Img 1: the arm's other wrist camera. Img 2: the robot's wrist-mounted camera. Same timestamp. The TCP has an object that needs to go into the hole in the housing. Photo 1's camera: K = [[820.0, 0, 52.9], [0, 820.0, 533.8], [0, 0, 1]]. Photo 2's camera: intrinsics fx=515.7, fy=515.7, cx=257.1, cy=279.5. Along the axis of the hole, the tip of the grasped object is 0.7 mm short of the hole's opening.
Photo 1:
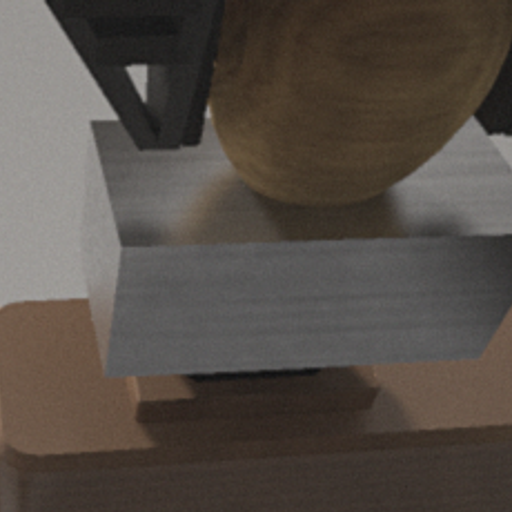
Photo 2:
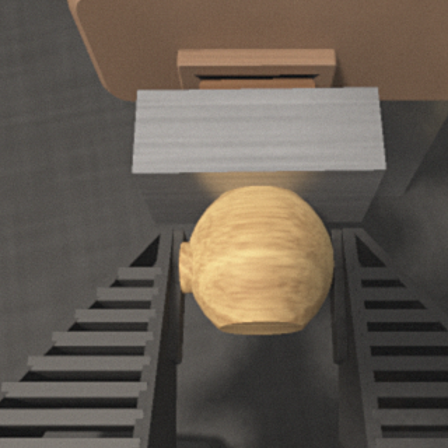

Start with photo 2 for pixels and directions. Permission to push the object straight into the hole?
Yes. It's lined up and straight, so slide it straight in.
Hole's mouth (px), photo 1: (251, 363)
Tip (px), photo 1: (252, 359)
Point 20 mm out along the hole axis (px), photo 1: (293, 226)
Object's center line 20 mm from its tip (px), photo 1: (297, 221)
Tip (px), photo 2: (256, 86)
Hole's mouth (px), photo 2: (256, 84)
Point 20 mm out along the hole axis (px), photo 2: (257, 170)
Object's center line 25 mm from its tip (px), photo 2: (259, 197)
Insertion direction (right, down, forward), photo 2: [-0.01, -0.95, 0.31]
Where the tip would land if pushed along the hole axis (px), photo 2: (256, 84)
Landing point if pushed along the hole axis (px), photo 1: (251, 363)
